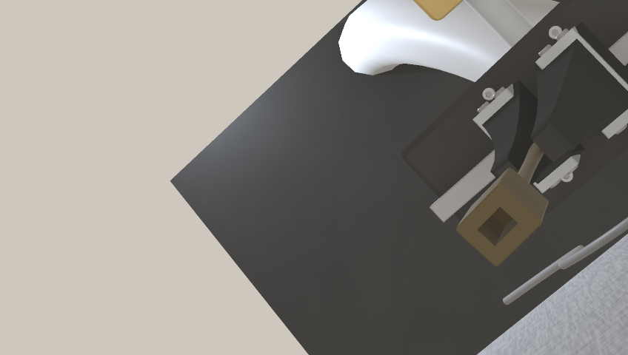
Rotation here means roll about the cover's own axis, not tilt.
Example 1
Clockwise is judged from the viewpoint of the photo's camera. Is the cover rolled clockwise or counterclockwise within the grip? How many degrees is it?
Counterclockwise, 5°
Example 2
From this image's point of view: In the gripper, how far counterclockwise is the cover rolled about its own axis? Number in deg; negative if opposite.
+5
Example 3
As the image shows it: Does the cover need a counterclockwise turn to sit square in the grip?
No
